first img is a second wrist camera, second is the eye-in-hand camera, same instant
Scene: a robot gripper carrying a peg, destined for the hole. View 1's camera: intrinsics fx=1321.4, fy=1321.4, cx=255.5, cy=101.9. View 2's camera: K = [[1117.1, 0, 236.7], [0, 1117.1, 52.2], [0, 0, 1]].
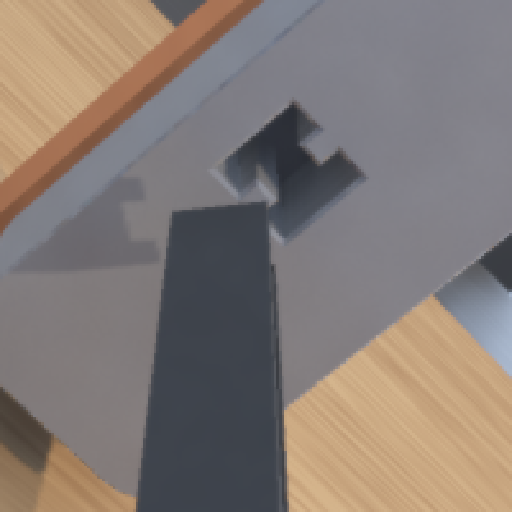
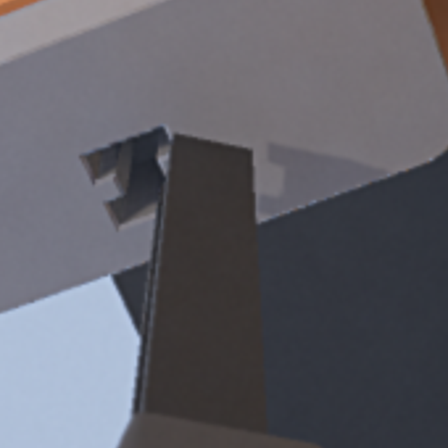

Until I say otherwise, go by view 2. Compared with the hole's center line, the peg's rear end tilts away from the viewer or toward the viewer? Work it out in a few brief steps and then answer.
Tip at (204, 176)
50 mm back along its center line: (196, 364)
If it were straight, that would be at (196, 377)
The difference has a component of 12.1 px toward the viewer
At about 6.89 px/mm, that's 12.1 / 6.89 = 1.8 mm
Its rear end leans asin(1.8 / 50) = 2° that way, so its tip points away from the viewer
Final answer: Toward

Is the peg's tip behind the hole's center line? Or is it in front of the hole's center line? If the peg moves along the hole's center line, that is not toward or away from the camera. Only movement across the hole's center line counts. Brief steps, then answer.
View 2: tip at (204, 176), hole at (141, 178)
View 1: tip at (225, 249), hole at (288, 173)
Let g be the gap along the axis, d the offset away from view 2's camera, and s the offset to the right in view 2
s ≈ 10.3 mm
In view 2 it looks -1.7 mm out along the axis: 0.48 g + 0.88 d - 0.05 s = -1.7
In view 1 it looks 9.7 mm out along the axis: 0.36 g - 0.92 d + 0.16 s = 9.7
Solving: g = 7.9 mm, d = -5.7 mm
Final answer: In front

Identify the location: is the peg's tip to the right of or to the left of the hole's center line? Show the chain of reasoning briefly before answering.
Tip at (204, 176), hole at (141, 178)
Gap along the axis ≈ 7.8 mm
Pushed straight in, it lands at (205, 154)
Its miss has a component of 61.5 px to the right
Scale that way ≈ 5.96 px/mm
Offset = 61.5 / 5.96 = 10.3 mm
Final answer: Right

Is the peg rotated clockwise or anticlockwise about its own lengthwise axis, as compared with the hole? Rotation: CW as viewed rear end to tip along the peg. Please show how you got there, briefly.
Across its tip, its midline runs from (164, 168) to (243, 184)
Matched to the hole, that would run from (167, 190) to (241, 162)
So it's rolled about 35° clockwise
Final answer: Clockwise
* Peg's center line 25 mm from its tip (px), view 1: (222, 343)
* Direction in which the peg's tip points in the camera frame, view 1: [-0.01, -0.34, 0.94]
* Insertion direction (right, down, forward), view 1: [0.00, -0.31, 0.95]
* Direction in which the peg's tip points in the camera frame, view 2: [-0.01, -0.34, 0.94]
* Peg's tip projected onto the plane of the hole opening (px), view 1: (226, 226)
